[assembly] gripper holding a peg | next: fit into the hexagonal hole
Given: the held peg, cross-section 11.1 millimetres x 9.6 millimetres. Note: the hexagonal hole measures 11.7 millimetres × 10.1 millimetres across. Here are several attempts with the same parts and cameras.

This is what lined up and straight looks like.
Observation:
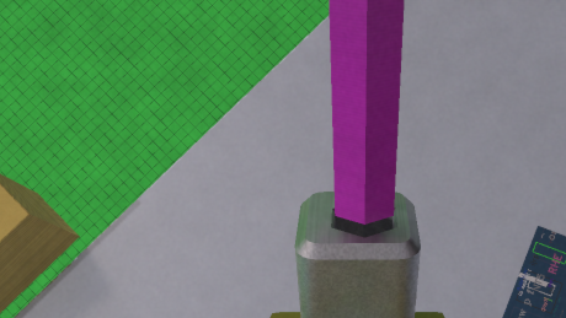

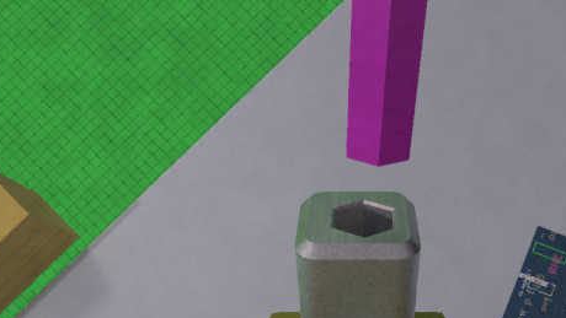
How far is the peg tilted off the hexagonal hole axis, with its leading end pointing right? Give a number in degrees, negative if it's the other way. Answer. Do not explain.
-3
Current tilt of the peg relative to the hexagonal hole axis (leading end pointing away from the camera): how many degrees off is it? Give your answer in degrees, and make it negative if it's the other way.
0
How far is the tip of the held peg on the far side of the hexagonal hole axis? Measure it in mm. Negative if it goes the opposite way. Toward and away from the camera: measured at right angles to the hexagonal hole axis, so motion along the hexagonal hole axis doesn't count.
0.1
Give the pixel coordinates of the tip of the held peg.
[377, 151]

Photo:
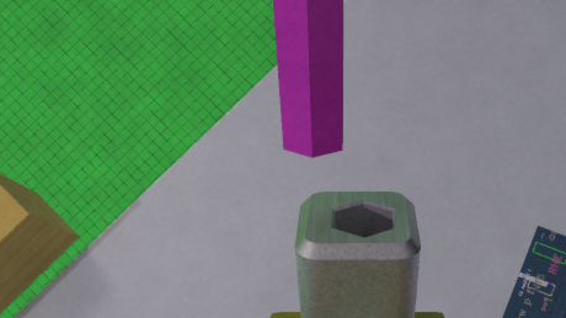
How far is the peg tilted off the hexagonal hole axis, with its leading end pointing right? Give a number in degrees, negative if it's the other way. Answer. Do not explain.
-1
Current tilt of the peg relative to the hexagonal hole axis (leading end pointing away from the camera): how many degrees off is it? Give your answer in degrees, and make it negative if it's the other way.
2
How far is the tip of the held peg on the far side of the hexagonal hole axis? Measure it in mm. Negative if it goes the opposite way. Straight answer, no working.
6.6
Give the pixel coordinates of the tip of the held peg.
[313, 142]
